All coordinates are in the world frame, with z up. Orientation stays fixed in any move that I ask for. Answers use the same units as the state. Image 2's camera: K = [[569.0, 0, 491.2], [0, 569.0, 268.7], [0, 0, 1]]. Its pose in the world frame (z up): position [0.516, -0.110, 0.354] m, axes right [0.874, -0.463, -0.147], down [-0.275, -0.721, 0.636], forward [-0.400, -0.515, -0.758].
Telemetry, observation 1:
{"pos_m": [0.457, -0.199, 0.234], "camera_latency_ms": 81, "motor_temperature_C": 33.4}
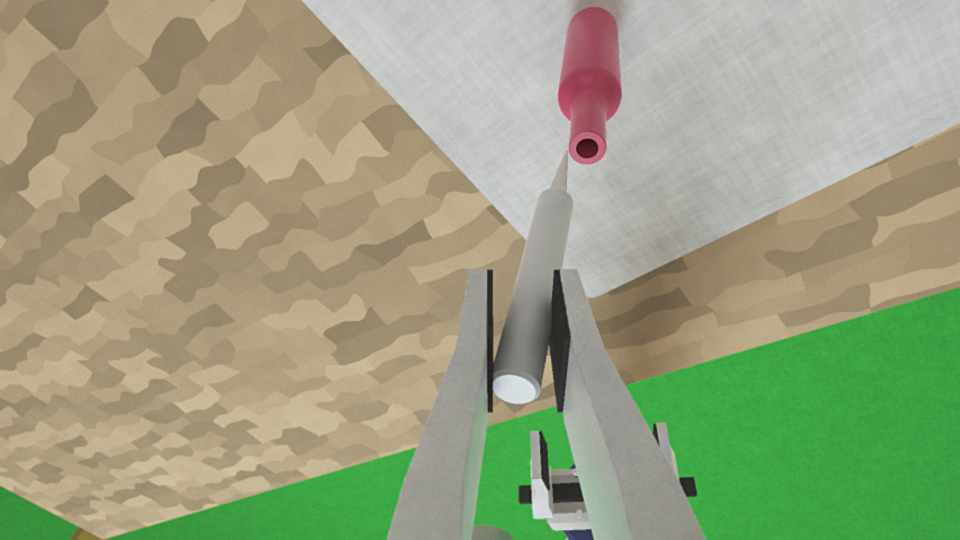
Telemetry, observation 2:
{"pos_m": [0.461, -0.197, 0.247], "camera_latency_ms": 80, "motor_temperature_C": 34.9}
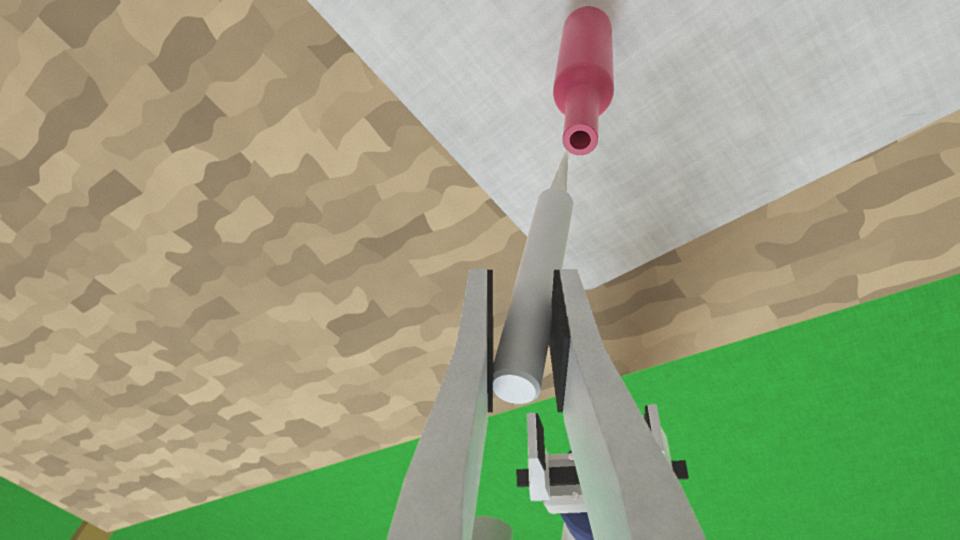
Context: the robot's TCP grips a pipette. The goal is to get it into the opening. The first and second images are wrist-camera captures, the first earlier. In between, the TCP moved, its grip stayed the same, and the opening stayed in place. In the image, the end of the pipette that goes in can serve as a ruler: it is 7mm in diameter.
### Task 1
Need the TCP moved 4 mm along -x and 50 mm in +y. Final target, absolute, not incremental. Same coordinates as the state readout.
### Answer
[0.457, -0.147, 0.247]
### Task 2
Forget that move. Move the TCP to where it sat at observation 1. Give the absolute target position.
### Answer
[0.457, -0.199, 0.234]
